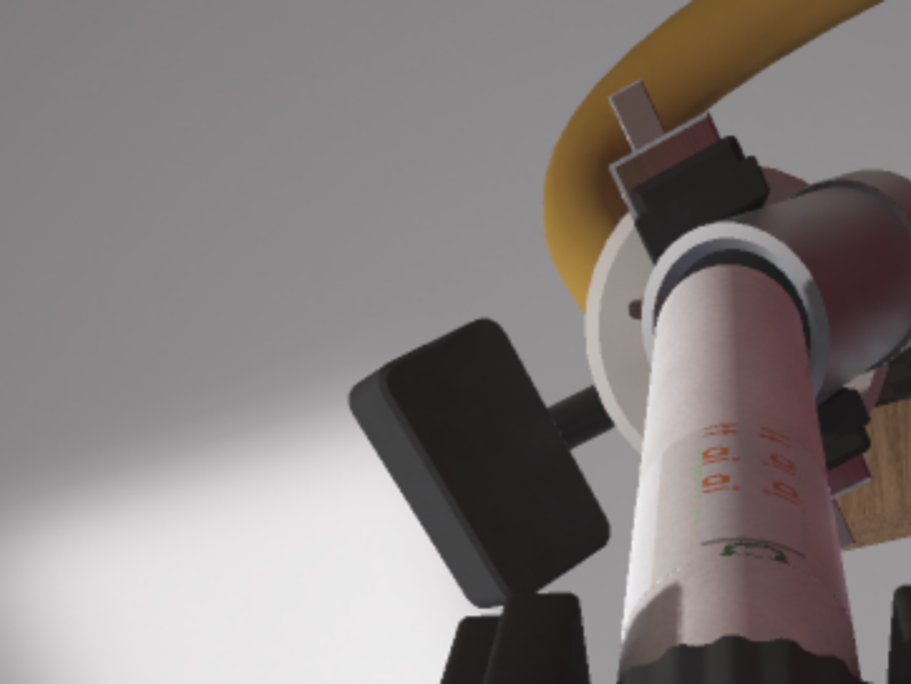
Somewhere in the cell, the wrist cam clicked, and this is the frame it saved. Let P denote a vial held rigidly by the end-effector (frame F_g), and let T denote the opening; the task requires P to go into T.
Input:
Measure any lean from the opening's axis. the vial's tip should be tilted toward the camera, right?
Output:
yes
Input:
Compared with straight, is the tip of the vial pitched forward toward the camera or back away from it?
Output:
The tip is pitched back away from the camera.
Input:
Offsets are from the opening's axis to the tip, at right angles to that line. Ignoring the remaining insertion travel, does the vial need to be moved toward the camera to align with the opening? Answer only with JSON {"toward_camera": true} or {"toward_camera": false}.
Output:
{"toward_camera": false}
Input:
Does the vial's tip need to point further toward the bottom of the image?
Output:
Yes
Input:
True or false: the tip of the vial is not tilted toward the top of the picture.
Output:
False
